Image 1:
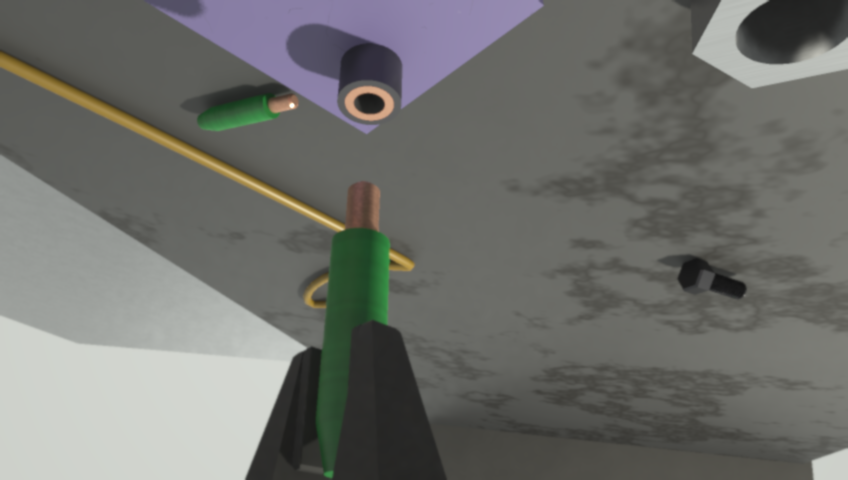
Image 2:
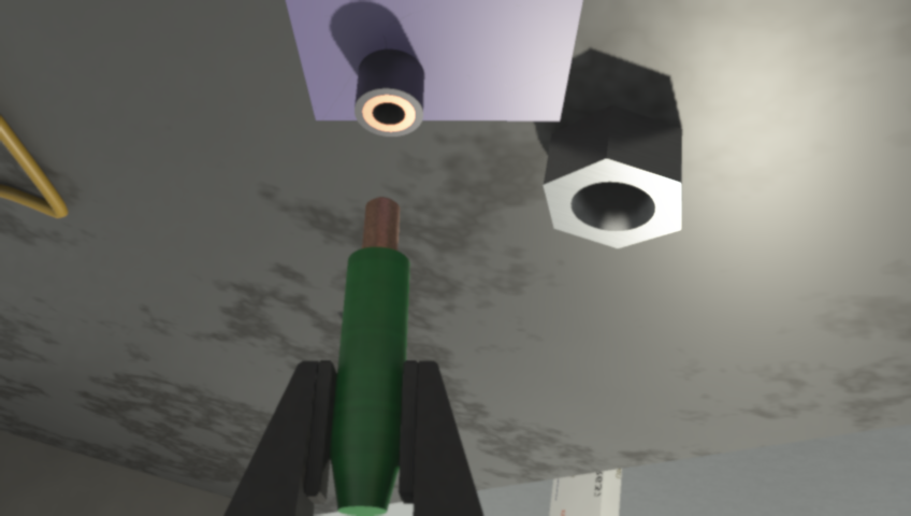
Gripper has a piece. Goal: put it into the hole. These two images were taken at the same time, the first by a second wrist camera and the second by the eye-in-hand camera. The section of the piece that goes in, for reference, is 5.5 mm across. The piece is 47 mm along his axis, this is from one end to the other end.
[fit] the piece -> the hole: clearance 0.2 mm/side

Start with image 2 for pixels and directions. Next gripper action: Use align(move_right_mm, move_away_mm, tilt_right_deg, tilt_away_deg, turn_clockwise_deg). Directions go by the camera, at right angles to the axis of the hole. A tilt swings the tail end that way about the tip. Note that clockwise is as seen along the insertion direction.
align(-0.1, 0.1, 0, 0, 0)
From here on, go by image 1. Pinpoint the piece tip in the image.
(364, 187)
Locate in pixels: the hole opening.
(369, 103)
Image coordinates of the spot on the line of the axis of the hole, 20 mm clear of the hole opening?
(364, 191)
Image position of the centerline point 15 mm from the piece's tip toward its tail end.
(359, 264)
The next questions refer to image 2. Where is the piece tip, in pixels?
(383, 203)
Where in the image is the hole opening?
(388, 113)
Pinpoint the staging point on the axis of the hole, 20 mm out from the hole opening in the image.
(382, 207)
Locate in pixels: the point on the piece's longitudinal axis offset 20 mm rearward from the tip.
(375, 316)
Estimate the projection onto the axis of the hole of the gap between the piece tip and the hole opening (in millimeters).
19.4
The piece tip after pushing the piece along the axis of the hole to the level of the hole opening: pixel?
(389, 113)
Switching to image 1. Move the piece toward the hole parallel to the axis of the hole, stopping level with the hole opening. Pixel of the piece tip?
(369, 103)
